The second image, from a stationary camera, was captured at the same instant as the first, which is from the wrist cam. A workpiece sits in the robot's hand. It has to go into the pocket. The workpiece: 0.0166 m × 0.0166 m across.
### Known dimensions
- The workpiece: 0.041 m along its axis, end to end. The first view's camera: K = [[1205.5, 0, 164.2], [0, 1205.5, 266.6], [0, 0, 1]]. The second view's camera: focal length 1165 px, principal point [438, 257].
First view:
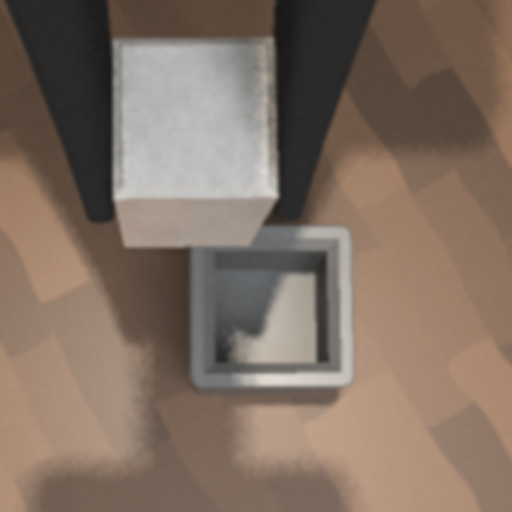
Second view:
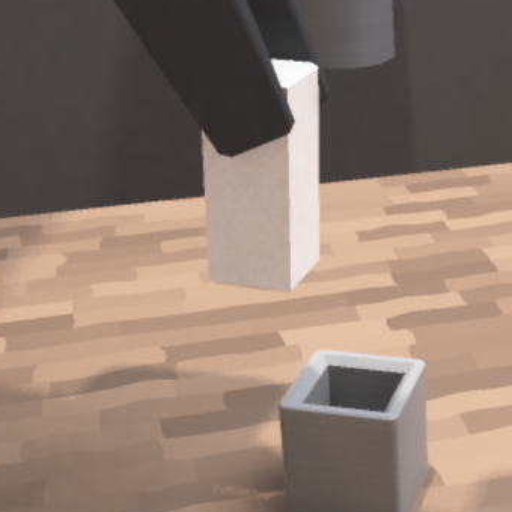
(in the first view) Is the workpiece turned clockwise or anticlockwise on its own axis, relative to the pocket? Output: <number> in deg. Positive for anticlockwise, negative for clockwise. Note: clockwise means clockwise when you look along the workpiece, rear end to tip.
+1
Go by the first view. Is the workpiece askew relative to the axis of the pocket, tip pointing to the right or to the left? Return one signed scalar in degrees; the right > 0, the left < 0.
-2
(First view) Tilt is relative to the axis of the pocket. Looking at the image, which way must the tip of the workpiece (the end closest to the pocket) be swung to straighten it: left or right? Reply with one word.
right
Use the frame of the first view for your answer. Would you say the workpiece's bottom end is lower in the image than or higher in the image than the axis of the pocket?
higher
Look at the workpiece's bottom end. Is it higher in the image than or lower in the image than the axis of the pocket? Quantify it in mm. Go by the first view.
higher, 12.5 mm
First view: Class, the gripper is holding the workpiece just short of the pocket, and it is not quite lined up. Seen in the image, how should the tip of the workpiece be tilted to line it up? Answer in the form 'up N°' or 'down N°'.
down 3°
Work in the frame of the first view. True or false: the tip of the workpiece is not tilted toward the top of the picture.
False
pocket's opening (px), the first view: [272, 305]
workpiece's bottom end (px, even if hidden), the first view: [186, 186]
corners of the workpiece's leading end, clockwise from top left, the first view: [131, 133], [239, 132], [241, 239], [132, 240]
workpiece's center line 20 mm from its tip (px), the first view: [189, 156]
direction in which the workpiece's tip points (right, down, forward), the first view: [-0.01, 0.11, 0.99]
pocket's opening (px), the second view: [353, 381]
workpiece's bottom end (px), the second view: [265, 274]
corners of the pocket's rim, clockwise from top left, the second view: [327, 358], [405, 366], [382, 407], [299, 398]
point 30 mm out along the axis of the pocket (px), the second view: [346, 253]
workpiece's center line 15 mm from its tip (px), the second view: [263, 202]
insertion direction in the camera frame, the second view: [0.02, 0.92, 0.40]
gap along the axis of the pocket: 30.2 mm
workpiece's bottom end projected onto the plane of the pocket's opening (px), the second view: [276, 406]
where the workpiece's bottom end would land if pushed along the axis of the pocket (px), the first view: [187, 227]
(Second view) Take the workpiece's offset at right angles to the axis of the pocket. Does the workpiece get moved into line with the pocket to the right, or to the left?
right
